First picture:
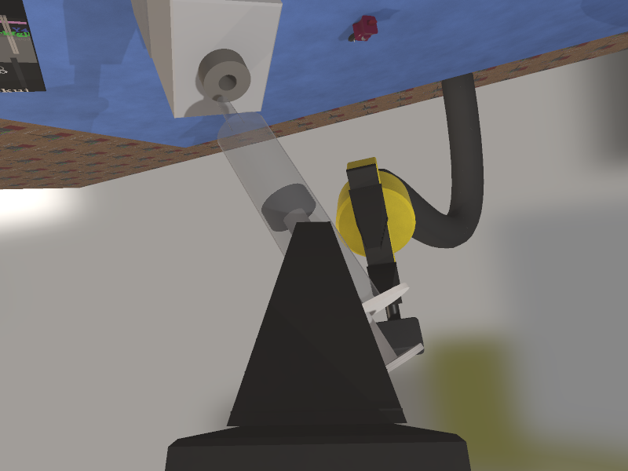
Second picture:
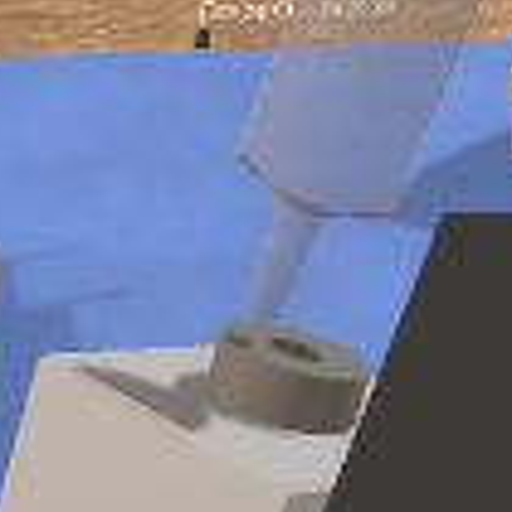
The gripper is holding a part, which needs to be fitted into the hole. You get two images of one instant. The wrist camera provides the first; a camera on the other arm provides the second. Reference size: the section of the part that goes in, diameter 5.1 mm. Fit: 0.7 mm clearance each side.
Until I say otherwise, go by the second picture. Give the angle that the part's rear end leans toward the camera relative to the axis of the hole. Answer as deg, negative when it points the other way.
3
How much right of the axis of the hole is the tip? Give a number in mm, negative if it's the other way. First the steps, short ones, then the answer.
Tip at (259, 313), hole at (296, 349)
Gap along the axis ≈ 3.3 mm
Pushed straight in, it lands at (250, 341)
Its miss has a component of 46.4 px left
Scale that way ≈ 9.31 px/mm
Offset = 46.4 / 9.31 = 5.0 mm
Final answer: -5.0
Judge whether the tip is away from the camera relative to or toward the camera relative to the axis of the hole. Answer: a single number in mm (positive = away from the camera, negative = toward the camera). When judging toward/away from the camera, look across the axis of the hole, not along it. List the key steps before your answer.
The second picture: tip at (259, 313), hole at (296, 349)
The first picture: tip at (222, 100), hole at (227, 82)
Let g be the gap along the axis, d the offset away from the second picture's camera, and s the offset to the right in the second picture
s ≈ -5.0 mm
In the second picture it looks 2.5 mm out along the axis: 0.96 g + 0.26 d = 2.5
In the first picture it looks 4.5 mm out along the axis: 0.66 g - 0.74 d - 0.12 s = 4.5
Solving: g = 3.2 mm, d = -2.4 mm
Final answer: -2.4
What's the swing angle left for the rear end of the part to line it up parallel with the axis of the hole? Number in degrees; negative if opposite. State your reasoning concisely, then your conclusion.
Tip at (259, 313)
30 mm back along its center line: (364, 61)
If it were straight, that would be at (339, 49)
The difference has a component of 26.9 px right
At about 9.7 px/mm, that's 26.9 / 9.7 = 2.8 mm
Its rear end leans asin(2.8 / 30) = 5° that way, so its tip points left
Final answer: 5
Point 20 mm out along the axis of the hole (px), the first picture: (247, 123)
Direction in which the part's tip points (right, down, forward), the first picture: [-0.50, -0.79, 0.35]
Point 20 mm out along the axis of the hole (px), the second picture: (349, 178)
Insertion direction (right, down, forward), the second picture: [-0.31, 0.91, 0.28]
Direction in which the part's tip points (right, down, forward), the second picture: [-0.40, 0.86, 0.32]
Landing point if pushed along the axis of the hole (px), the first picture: (219, 94)
